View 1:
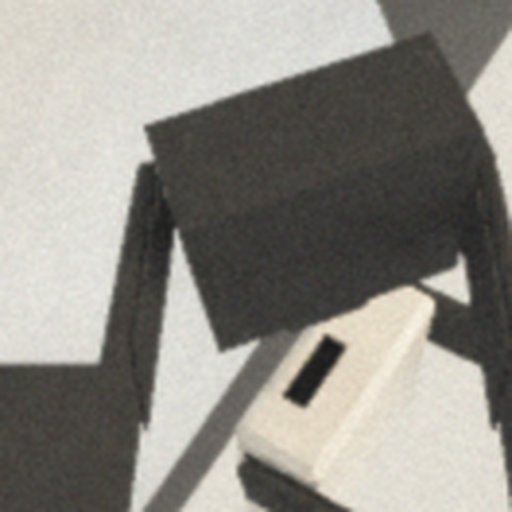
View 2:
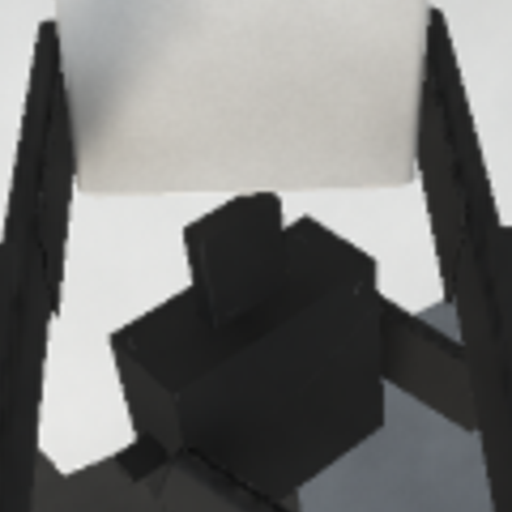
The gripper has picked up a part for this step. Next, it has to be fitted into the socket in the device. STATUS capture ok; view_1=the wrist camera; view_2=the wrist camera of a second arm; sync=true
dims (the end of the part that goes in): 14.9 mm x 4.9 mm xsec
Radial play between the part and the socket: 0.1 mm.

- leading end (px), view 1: x=324, y=309
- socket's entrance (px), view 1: x=315, y=370
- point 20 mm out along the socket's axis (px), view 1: x=316, y=318
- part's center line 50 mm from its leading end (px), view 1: x=314, y=153
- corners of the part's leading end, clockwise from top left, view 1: x=280, y=311, x=357, y=283, x=367, y=306, x=290, y=334
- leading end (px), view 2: x=231, y=211
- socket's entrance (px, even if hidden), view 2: x=273, y=149
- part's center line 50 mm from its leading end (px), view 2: x=265, y=437
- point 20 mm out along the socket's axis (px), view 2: x=273, y=260
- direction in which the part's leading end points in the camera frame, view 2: [-0.12, -0.83, -0.55]
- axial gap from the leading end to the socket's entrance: 0.0123 m
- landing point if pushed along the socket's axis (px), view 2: x=229, y=141
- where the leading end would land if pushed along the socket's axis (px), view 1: x=323, y=341
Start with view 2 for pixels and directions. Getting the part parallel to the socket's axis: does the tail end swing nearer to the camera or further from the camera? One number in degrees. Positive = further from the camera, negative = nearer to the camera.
+0.2
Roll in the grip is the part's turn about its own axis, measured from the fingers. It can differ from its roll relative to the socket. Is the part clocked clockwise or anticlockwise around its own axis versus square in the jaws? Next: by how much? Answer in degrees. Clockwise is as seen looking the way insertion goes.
anticlockwise, 20.3 degrees
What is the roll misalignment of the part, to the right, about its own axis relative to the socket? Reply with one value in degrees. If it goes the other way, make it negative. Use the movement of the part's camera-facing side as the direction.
+37.4
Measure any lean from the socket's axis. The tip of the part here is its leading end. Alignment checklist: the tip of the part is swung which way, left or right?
left
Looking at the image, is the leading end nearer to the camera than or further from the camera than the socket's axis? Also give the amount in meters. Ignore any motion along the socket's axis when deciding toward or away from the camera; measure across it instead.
further, 0.0018 m
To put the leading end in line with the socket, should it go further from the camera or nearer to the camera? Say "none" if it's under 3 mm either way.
none
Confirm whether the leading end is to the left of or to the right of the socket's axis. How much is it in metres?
left, 0.0059 m
